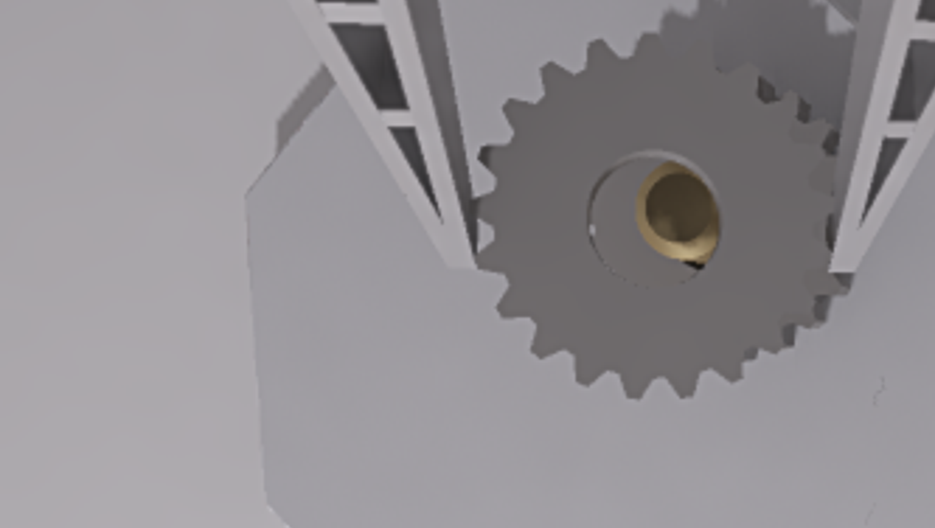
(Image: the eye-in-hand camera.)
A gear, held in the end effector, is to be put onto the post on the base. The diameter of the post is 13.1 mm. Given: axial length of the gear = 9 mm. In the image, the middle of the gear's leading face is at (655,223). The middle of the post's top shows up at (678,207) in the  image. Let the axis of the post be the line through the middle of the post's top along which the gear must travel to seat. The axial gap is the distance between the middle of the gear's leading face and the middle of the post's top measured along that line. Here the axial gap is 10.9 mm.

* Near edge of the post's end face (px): (711,216)
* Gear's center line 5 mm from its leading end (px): (655,221)
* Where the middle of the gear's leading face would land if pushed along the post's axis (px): (679,228)

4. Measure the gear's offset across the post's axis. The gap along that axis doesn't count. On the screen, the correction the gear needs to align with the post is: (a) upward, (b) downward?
(a) upward

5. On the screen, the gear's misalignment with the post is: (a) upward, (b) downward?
(b) downward

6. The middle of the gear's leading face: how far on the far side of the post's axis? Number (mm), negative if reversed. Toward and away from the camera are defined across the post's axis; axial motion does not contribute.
-1

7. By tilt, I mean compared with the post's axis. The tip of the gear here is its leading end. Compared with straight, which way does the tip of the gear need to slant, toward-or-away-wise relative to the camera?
Toward the camera

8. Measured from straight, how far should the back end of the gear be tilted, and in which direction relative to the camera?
17°, away from the camera
